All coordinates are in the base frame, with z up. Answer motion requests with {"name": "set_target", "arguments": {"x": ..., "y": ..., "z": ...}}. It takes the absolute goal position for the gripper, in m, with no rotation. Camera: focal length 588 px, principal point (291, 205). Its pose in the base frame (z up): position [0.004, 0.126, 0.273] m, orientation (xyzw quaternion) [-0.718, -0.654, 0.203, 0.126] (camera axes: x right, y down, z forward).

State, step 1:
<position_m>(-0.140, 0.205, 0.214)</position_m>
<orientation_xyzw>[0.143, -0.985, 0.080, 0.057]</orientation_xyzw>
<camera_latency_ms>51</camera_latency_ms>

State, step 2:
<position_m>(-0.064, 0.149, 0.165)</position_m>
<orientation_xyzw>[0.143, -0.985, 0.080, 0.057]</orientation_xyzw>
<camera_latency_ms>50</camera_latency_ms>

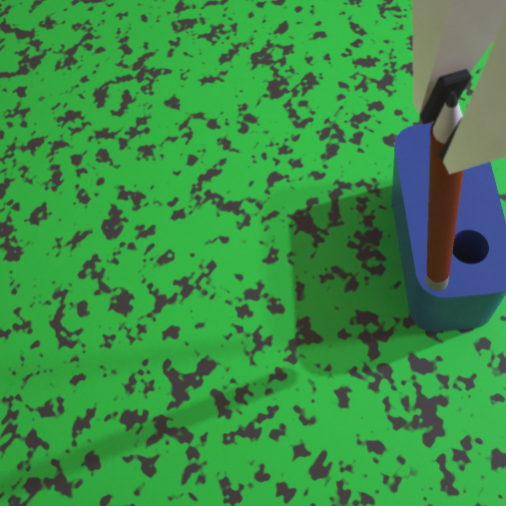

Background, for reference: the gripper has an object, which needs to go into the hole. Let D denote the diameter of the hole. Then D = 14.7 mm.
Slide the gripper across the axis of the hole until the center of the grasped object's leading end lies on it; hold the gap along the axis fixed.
{"name": "set_target", "arguments": {"x": -0.080, "y": 0.165, "z": 0.165}}
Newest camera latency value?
50 ms
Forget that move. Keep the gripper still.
{"name": "set_target", "arguments": {"x": -0.064, "y": 0.149, "z": 0.165}}
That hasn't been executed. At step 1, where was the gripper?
(-0.140, 0.205, 0.214)
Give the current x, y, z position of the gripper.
(-0.064, 0.149, 0.165)
